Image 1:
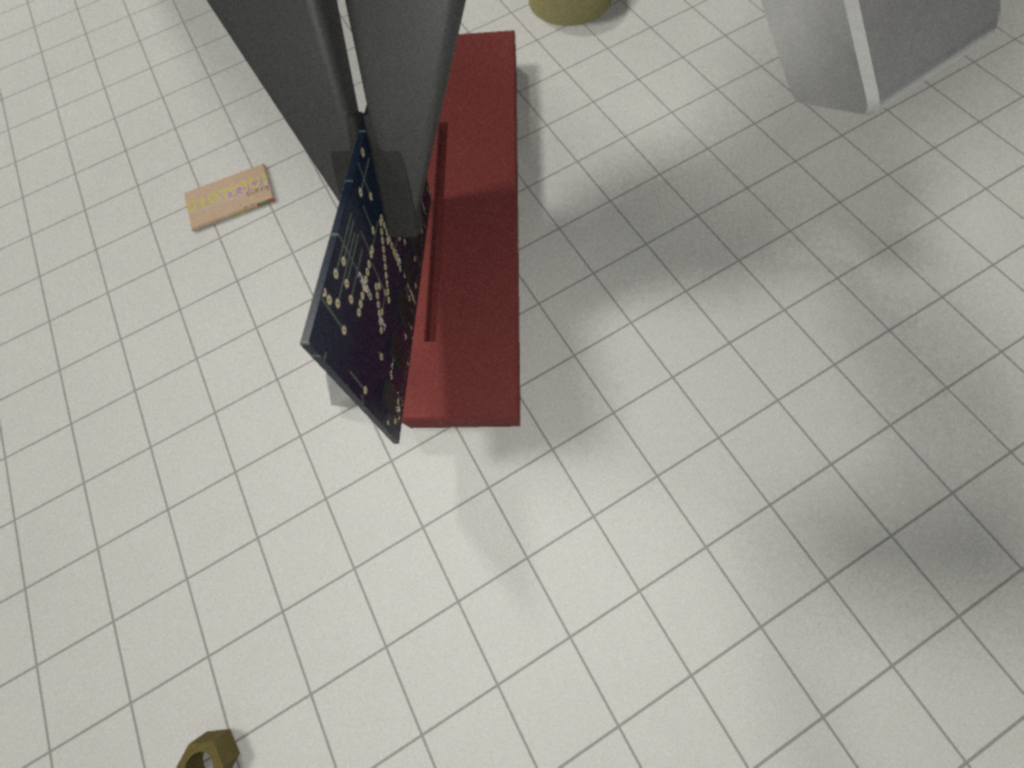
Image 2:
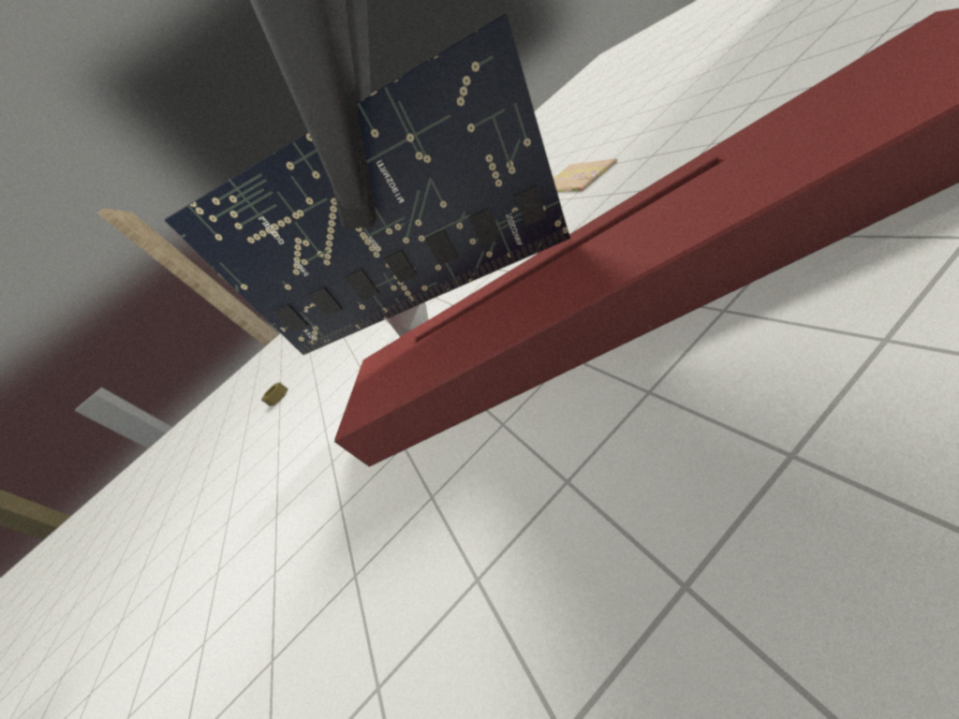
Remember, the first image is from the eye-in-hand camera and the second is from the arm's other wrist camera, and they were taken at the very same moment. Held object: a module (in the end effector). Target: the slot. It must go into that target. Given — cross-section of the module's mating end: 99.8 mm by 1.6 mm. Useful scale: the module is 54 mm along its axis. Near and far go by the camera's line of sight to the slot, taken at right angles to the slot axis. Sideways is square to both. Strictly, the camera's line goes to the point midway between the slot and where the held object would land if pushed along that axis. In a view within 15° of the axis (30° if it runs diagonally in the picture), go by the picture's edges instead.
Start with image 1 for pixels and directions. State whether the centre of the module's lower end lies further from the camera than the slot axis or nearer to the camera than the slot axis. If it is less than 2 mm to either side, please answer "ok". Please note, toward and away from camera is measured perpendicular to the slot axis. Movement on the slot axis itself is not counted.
nearer
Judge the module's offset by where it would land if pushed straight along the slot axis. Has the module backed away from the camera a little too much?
No
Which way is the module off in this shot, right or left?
It's off to the left.
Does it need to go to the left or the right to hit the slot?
right
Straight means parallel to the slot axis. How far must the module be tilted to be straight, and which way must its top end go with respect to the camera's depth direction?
7 degrees, top end toward the camera
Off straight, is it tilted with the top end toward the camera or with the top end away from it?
Top away
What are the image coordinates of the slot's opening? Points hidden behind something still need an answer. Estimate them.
(437,219)
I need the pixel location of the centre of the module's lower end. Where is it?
(415,301)
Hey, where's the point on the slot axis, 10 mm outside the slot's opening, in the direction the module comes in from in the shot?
(430,200)
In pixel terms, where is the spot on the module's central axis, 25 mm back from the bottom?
(395,244)
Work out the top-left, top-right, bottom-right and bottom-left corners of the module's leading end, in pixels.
(426,203), (430,203), (400,435), (394,435)
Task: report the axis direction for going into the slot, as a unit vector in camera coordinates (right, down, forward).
[0.06, 0.29, 0.95]
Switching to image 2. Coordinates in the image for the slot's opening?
(546,261)
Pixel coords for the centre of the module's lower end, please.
(425,301)
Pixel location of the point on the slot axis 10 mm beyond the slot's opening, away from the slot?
(531,234)
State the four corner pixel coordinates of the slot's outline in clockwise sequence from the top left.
(417,336), (714,158), (722,160), (416,342)
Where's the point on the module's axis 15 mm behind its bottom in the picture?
(400,263)
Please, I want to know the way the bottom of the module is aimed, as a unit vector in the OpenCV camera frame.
[0.41, 0.68, 0.61]
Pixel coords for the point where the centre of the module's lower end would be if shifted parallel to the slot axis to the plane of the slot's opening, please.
(440,320)
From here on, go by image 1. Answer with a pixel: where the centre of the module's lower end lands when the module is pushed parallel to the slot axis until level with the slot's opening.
(422,313)
